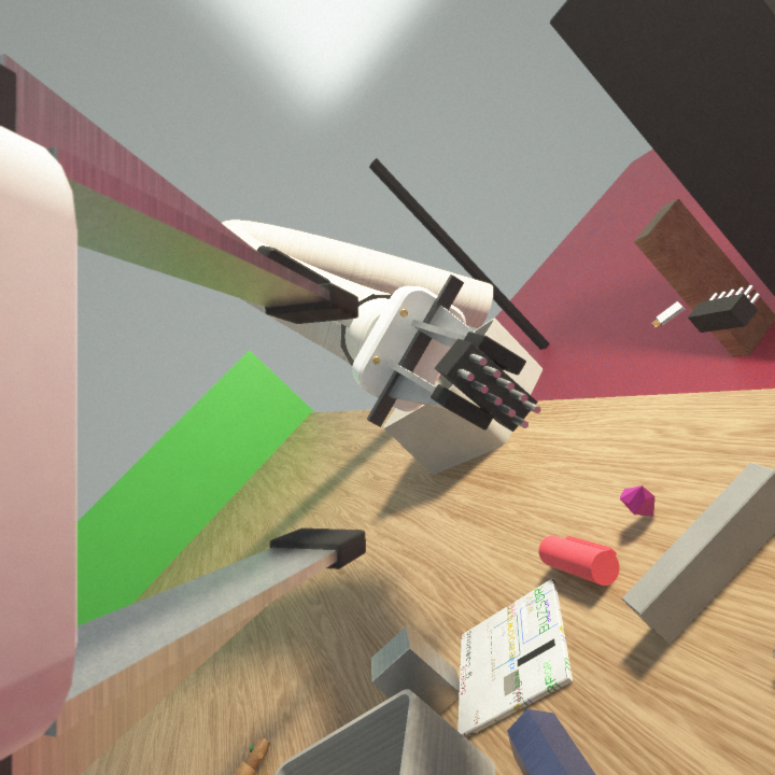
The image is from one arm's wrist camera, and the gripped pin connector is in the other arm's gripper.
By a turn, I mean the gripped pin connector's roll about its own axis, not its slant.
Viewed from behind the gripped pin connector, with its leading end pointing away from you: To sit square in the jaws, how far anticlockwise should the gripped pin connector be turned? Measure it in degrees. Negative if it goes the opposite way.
-10
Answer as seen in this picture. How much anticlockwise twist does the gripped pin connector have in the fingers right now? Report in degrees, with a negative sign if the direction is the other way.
-10
